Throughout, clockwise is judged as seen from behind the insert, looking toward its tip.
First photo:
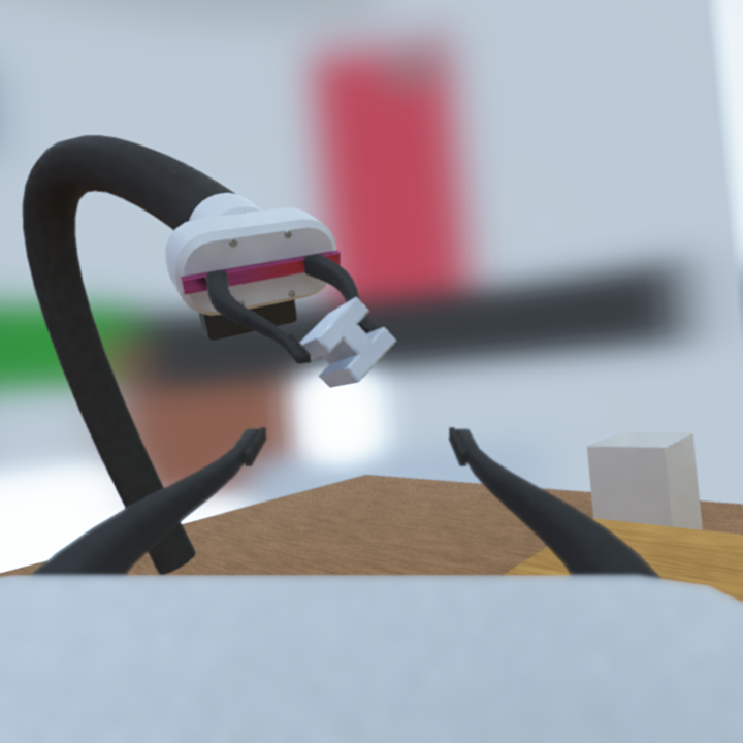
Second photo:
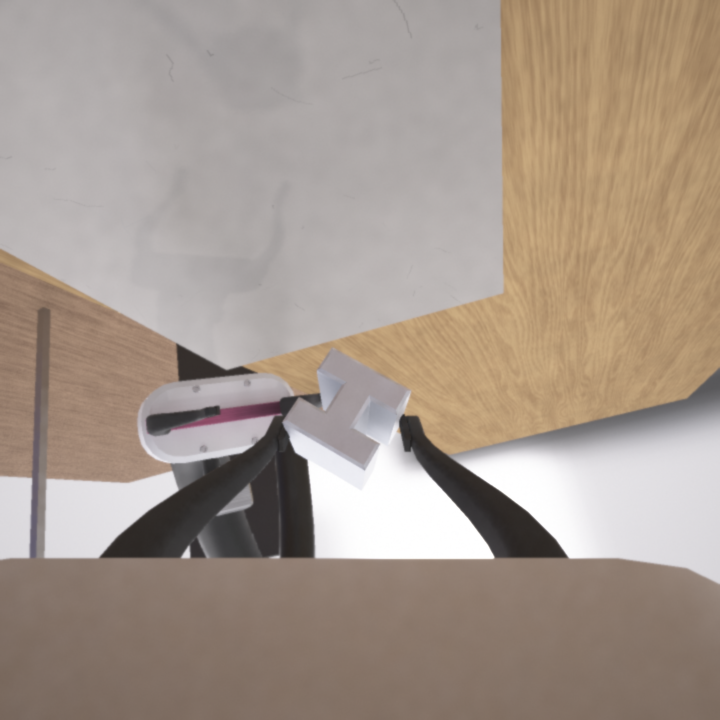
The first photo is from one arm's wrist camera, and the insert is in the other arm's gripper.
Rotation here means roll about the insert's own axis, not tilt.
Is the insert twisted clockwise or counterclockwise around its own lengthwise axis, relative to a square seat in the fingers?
Clockwise
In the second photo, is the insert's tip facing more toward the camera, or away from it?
Away
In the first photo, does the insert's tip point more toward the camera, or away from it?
Toward
